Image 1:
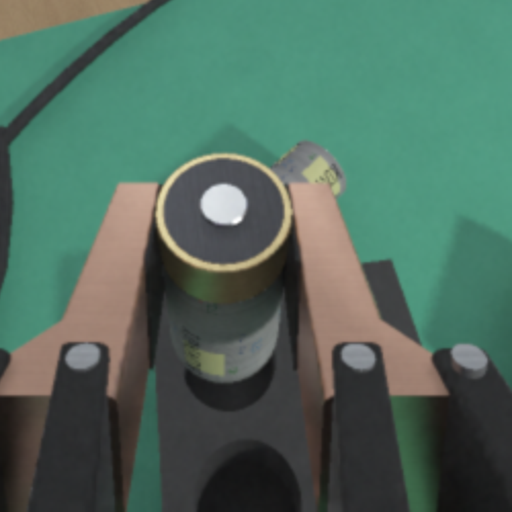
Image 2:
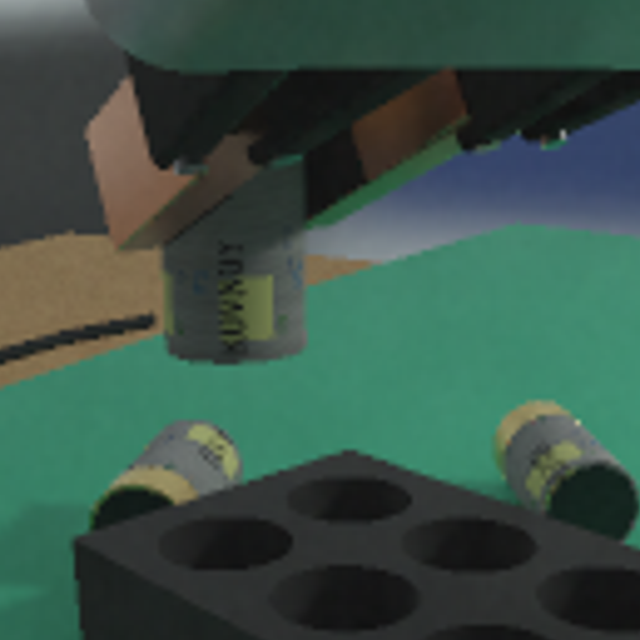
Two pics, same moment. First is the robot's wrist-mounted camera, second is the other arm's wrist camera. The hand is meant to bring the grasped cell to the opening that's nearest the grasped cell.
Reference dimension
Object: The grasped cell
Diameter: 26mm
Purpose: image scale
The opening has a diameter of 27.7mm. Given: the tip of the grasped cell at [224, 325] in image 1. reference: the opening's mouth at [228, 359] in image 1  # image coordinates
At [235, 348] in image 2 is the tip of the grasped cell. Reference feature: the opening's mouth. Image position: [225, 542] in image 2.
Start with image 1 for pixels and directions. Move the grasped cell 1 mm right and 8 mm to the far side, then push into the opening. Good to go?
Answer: Yes. It's already straight, so go ahead.
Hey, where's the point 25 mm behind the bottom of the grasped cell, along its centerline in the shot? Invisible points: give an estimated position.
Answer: [223, 273]
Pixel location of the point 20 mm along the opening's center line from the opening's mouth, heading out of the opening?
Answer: [228, 329]
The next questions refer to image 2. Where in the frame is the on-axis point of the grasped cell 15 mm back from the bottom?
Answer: [233, 267]
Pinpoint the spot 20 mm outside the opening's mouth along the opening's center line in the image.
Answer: [221, 447]
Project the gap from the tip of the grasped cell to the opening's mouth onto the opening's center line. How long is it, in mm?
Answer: 42 mm
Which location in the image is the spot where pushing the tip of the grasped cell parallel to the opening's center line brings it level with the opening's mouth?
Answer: [242, 557]
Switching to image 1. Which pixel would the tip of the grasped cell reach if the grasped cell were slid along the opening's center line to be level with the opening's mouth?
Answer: [225, 389]
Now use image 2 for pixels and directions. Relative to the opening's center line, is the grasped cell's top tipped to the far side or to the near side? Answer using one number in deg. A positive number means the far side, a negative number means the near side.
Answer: +1
